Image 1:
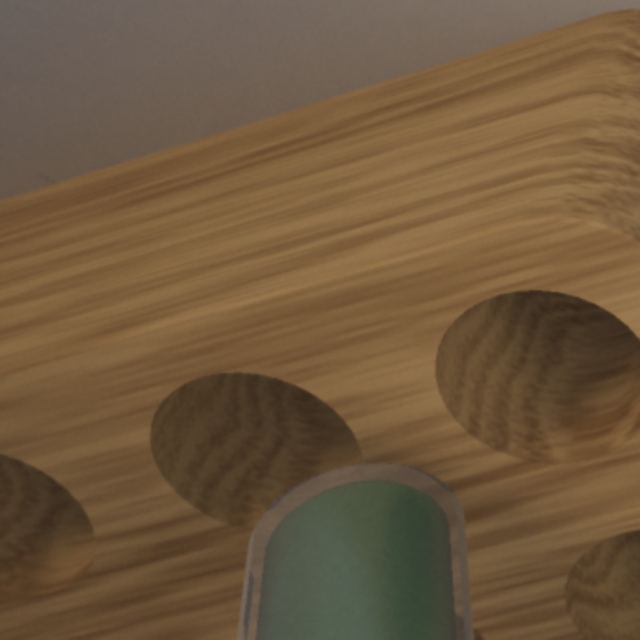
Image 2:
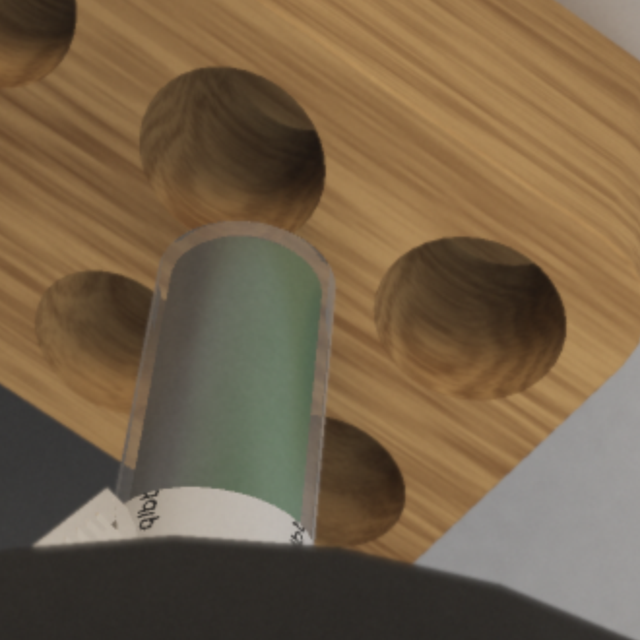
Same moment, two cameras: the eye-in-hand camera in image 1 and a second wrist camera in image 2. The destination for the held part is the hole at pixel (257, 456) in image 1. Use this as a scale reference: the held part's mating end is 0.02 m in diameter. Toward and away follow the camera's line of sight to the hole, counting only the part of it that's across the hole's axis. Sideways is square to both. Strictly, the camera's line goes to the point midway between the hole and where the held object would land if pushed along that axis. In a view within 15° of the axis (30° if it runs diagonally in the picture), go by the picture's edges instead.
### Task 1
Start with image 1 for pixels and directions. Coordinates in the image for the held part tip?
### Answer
(359, 532)
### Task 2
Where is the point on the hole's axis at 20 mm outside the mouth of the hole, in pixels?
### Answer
(150, 637)
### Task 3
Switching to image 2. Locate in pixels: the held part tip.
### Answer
(247, 278)
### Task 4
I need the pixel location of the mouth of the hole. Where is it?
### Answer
(230, 160)
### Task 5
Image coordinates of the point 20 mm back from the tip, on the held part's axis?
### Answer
(227, 422)
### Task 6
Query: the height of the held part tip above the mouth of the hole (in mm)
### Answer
4
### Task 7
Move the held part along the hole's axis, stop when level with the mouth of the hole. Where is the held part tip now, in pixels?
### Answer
(258, 259)
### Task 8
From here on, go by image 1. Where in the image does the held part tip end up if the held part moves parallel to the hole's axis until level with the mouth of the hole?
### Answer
(374, 498)
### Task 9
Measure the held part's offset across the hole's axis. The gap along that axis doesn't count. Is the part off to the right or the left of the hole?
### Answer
It's off to the right.
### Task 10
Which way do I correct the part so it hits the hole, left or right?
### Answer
left
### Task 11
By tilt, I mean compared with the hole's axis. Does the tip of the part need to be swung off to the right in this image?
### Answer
Yes.
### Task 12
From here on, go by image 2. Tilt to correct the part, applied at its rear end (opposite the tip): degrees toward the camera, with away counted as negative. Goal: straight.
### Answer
9°
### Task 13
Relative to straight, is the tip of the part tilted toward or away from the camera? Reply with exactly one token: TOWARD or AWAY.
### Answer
TOWARD
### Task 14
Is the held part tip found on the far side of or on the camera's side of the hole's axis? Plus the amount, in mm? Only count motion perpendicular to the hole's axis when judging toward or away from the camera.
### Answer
9 mm to the far side
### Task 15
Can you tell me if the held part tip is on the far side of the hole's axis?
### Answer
yes
